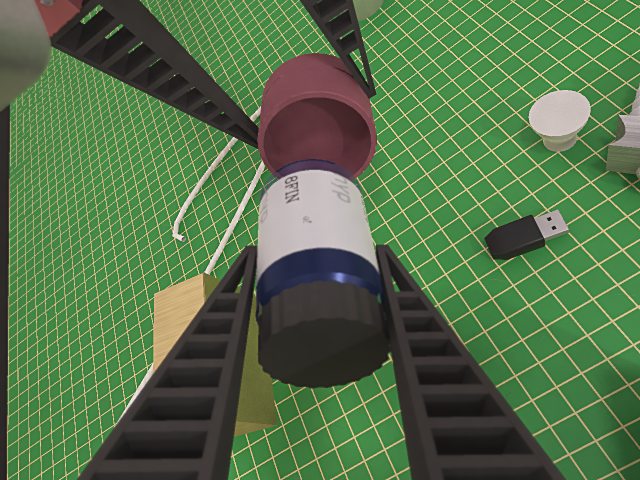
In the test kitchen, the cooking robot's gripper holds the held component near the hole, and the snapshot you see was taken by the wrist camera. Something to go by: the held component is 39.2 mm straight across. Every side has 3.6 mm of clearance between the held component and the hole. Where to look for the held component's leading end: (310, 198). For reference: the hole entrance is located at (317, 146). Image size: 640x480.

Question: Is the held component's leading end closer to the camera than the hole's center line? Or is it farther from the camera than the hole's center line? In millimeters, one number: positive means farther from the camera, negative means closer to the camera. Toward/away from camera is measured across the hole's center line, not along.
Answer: 1.3
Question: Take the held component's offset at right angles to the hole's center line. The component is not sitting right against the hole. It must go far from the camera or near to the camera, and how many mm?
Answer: Near to the camera, by 1.3 mm.
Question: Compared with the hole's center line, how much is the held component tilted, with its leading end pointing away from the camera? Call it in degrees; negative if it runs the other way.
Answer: 2
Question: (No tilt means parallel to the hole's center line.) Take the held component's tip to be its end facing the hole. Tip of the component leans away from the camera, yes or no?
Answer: Yes
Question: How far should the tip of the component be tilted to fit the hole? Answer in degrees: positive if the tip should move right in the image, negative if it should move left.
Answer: +2°
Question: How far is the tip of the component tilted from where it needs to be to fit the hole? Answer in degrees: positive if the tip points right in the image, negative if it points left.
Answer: -2°
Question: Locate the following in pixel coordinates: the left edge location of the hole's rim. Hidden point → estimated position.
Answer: (263, 147)
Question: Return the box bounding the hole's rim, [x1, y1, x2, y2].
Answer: [263, 97, 371, 186]
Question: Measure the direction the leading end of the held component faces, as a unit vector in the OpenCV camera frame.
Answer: [-0.07, -0.71, 0.70]
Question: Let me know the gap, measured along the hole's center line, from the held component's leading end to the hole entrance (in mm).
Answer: 31.8
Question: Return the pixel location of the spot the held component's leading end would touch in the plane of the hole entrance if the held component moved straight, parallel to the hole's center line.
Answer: (309, 148)
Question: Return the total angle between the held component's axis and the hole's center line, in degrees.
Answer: 3
